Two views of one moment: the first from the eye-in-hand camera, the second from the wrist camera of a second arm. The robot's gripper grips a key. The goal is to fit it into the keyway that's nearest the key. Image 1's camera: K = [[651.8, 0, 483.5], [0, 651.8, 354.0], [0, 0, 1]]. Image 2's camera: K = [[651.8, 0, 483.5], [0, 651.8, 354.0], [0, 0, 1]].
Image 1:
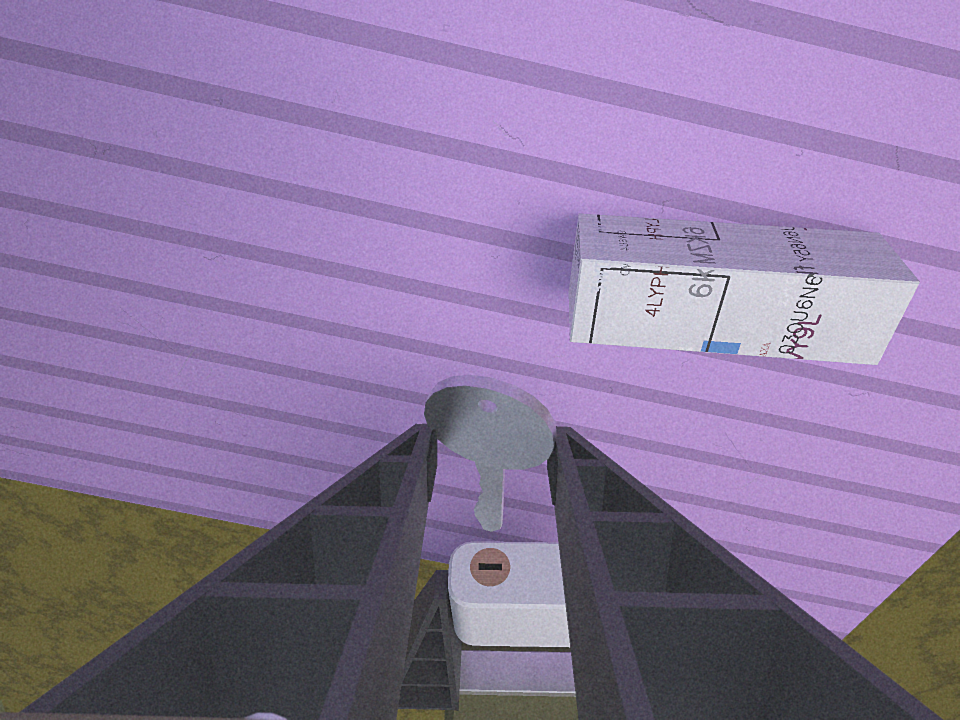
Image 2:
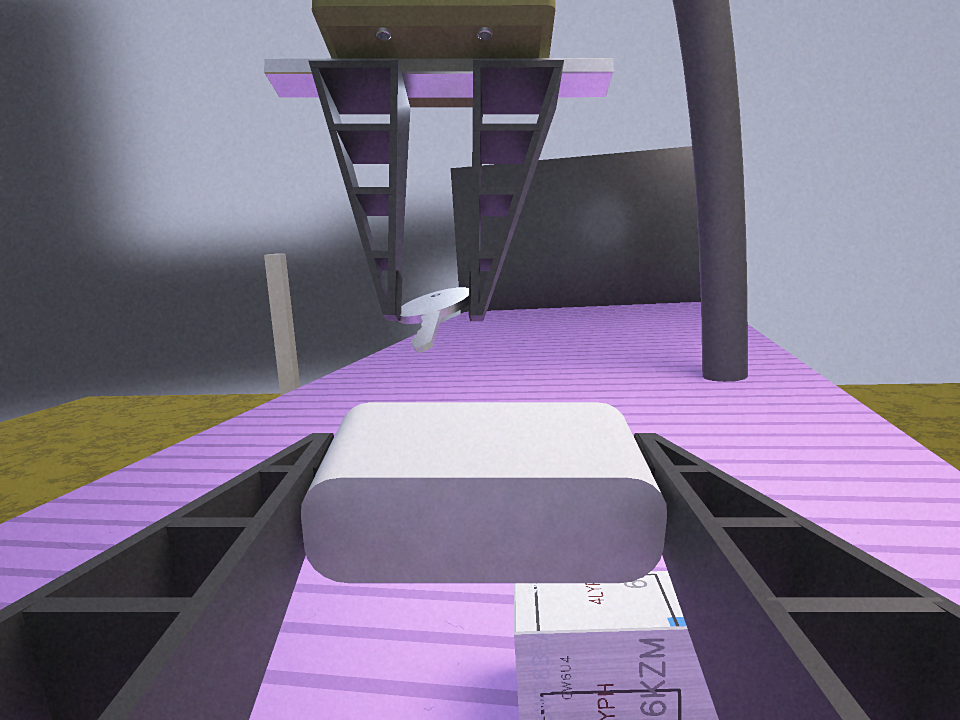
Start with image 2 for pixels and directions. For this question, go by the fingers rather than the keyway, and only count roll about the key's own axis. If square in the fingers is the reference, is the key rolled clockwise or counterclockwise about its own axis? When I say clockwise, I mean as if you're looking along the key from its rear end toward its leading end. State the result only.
clockwise

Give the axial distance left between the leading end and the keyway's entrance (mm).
45.3 mm

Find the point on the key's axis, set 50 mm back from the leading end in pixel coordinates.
(435, 302)

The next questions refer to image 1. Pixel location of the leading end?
(488, 527)

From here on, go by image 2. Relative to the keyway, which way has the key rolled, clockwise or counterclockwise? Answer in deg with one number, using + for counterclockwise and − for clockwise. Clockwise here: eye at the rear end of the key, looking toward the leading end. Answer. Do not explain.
-15

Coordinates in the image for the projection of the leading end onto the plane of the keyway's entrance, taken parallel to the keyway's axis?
(400, 412)

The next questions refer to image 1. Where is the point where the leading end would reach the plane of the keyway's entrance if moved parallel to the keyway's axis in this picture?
(491, 597)

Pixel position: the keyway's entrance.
(490, 566)

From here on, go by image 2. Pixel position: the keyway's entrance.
(400, 452)

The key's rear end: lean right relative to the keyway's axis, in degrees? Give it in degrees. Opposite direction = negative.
1

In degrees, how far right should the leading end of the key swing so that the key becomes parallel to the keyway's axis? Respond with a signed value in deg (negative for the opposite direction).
1

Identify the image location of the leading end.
(419, 349)

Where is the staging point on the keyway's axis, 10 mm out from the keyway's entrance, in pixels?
(405, 433)

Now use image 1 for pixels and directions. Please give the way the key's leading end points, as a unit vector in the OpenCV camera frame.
[0.00, 0.65, 0.76]

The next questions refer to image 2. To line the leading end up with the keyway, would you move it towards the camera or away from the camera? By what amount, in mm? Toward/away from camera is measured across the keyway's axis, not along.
away, 9.7 mm

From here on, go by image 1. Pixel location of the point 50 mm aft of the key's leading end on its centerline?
(489, 416)

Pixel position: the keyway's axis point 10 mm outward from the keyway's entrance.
(489, 552)

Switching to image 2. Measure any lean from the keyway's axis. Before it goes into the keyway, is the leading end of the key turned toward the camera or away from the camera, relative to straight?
away

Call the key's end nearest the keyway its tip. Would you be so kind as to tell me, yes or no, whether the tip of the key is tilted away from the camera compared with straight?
Yes

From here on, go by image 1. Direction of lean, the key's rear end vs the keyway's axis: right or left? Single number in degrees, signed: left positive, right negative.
-1

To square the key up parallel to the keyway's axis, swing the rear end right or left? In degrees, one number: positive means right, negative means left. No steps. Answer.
-1
